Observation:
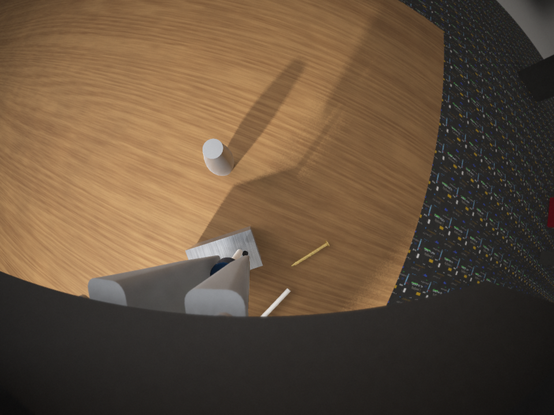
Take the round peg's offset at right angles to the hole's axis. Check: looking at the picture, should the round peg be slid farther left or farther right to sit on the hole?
Farther right

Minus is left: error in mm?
-4 mm

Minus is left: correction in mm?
4 mm

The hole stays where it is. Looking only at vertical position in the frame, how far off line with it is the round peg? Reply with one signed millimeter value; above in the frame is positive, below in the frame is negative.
+3 mm

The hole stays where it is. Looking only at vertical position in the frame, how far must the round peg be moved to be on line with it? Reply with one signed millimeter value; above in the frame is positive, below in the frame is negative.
-3 mm

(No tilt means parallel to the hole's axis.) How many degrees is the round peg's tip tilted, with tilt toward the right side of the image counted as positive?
4°

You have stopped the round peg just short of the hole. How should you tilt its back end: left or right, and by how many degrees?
Right, 4°

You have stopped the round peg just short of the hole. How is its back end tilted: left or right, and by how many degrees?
Left, 4°
